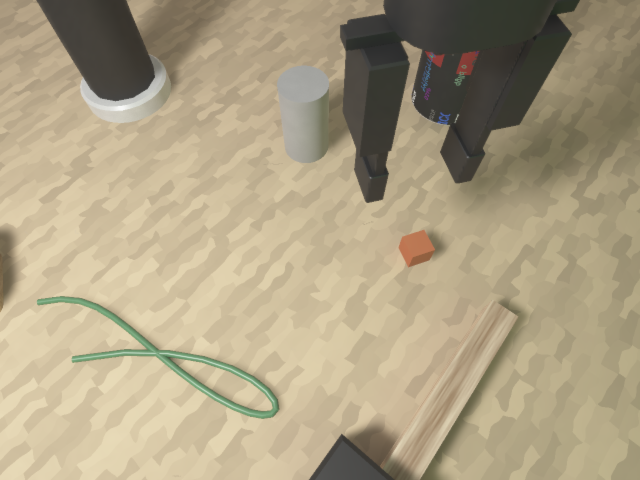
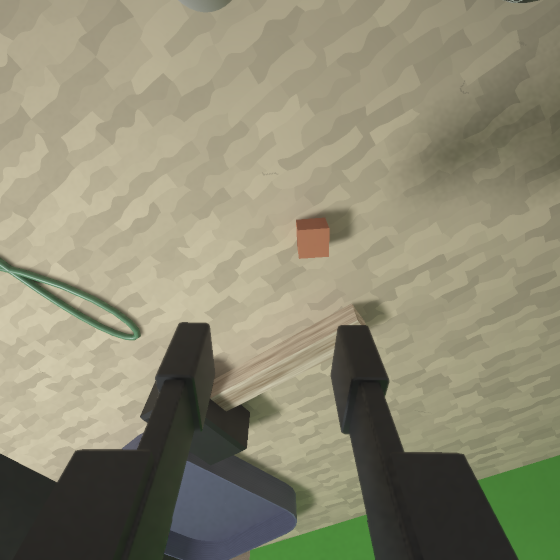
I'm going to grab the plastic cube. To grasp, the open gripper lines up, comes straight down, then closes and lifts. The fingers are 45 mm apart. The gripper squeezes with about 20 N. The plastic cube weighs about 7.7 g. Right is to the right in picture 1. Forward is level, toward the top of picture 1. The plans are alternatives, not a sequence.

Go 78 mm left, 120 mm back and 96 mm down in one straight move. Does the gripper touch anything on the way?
No

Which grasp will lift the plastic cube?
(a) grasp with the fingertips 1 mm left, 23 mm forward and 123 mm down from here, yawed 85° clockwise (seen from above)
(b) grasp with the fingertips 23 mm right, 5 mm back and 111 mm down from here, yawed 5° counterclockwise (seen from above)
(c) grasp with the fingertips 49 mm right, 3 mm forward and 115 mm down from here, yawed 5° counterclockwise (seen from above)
(b)

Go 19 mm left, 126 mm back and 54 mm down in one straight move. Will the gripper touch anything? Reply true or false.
false

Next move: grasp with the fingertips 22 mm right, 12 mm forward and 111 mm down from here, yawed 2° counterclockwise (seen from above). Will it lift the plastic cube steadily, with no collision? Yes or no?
Yes

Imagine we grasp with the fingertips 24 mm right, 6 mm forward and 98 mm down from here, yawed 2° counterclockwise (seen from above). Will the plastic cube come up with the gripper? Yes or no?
No

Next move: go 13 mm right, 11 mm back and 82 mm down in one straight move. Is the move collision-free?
Yes.

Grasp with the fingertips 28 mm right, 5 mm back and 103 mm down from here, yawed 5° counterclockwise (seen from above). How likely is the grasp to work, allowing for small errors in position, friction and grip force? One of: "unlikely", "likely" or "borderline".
borderline
